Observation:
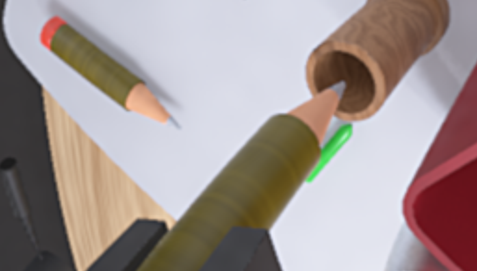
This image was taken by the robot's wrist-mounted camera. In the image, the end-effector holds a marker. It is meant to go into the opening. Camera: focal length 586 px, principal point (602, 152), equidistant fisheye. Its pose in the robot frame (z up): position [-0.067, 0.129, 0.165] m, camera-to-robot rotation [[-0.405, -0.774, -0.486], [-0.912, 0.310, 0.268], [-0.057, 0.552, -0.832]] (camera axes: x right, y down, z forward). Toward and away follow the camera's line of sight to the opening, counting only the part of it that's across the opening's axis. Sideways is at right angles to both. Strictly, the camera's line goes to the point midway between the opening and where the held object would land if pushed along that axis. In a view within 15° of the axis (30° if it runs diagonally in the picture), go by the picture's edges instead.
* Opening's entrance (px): (343, 82)
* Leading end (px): (342, 84)
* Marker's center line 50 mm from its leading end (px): (234, 213)
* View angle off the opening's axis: 38 deg
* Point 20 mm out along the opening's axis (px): (306, 125)
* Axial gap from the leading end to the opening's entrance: 0.2 mm
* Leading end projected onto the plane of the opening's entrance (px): (342, 84)
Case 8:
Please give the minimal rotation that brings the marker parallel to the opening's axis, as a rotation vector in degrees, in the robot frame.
[0, 0, 0]
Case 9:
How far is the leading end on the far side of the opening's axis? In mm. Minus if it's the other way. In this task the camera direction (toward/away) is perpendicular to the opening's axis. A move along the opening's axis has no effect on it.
0.5
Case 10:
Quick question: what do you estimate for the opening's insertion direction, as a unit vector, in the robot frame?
[0.00, 0.00, -1.00]
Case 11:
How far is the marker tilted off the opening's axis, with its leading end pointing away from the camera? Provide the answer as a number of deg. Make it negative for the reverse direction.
0
